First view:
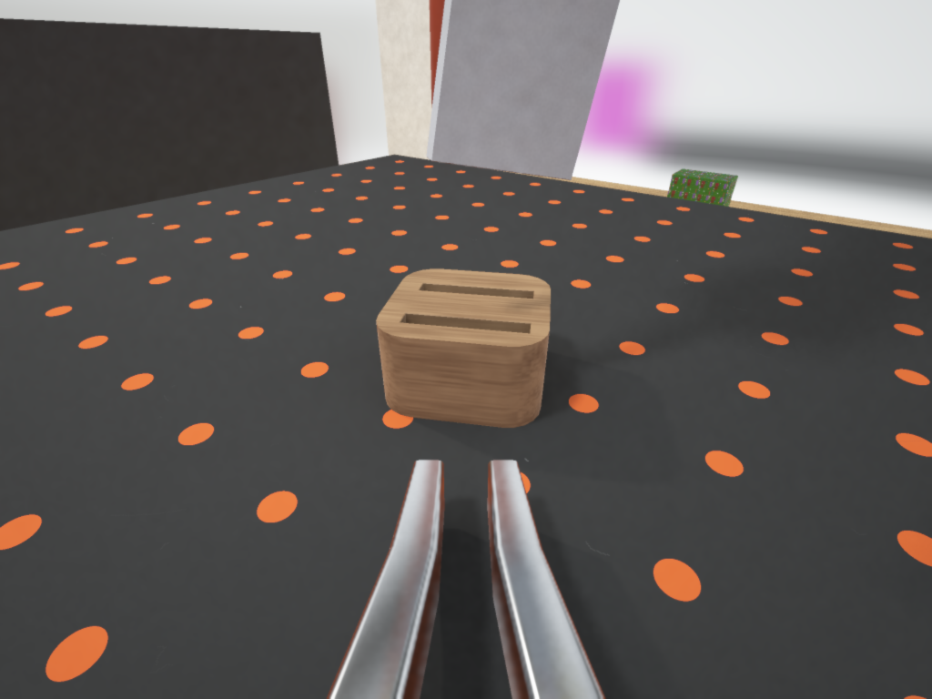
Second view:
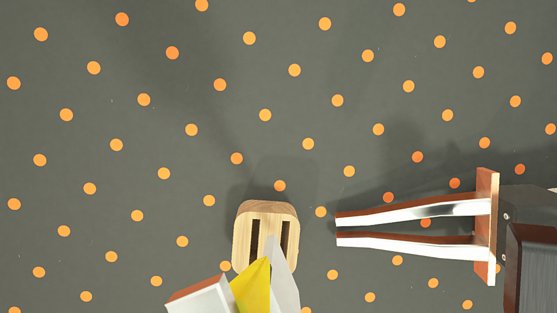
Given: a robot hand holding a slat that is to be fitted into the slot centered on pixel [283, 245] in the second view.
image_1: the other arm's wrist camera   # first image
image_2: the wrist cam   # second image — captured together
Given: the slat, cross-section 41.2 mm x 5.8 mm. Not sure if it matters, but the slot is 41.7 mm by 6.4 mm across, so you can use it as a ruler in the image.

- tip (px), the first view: [501, 169]
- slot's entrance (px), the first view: [465, 322]
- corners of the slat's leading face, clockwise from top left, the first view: [426, 157], [561, 176], [571, 180], [431, 161]
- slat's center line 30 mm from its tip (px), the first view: [527, 38]
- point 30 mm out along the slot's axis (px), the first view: [465, 231]
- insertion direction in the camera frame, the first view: [0.00, 0.84, 0.54]
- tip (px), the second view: [282, 263]
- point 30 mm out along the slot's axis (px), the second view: [286, 264]
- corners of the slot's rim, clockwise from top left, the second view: [282, 220], [290, 221], [285, 268], [277, 268]
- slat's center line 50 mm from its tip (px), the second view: [282, 301]
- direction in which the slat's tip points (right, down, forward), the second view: [0.00, 0.02, 1.00]
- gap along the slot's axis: 46.2 mm
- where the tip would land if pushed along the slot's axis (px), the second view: [279, 234]
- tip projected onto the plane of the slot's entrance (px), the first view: [495, 318]
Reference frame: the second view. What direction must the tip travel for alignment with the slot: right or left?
right
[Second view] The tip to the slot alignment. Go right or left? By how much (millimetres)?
right, 2.7 mm
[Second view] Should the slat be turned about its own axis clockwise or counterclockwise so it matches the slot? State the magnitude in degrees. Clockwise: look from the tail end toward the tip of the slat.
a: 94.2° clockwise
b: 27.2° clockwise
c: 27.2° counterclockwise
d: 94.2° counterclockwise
b
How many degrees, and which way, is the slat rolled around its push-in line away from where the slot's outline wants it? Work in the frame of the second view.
27.2° counterclockwise.
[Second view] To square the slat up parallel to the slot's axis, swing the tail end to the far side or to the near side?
far side
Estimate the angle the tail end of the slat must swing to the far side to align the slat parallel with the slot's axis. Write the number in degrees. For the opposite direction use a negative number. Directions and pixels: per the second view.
9.9
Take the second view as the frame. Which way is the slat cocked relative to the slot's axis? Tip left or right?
right
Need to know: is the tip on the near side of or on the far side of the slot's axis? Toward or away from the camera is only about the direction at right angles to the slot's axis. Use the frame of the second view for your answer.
near side
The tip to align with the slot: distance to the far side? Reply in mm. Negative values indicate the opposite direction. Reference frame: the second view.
10.0
